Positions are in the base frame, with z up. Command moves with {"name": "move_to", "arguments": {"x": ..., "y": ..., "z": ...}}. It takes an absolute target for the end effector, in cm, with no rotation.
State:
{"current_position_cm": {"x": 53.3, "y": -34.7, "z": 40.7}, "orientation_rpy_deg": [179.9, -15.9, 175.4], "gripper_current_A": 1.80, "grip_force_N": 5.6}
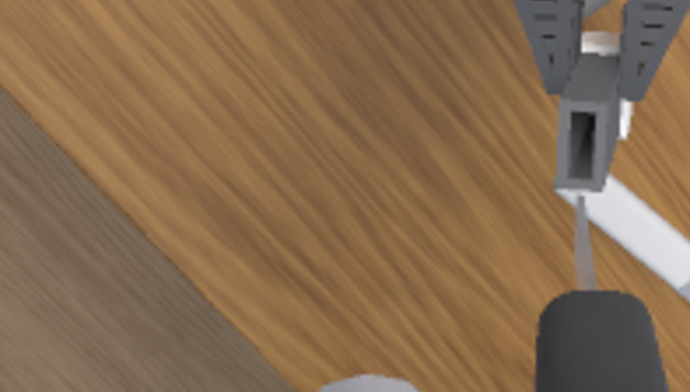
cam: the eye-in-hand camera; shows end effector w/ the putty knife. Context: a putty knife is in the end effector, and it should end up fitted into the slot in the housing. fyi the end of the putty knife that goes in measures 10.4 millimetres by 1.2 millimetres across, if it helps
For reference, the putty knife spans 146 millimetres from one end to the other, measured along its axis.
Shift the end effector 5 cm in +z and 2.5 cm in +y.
{"name": "move_to", "arguments": {"x": 53.3, "y": -32.2, "z": 45.7}}
